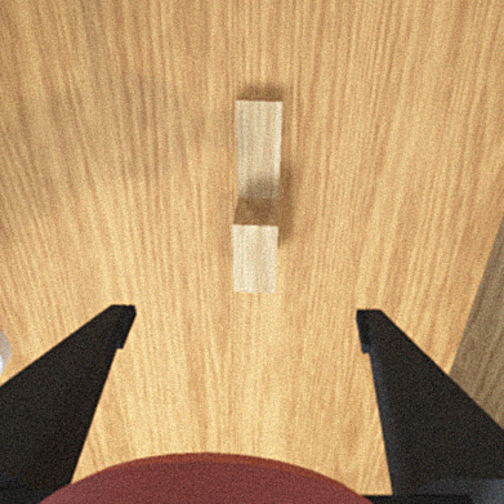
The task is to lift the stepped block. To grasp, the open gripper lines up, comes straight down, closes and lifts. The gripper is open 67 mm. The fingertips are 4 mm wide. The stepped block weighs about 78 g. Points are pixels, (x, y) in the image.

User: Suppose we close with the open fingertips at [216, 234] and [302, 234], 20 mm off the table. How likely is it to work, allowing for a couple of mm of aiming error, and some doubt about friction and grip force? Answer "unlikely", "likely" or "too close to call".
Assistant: likely
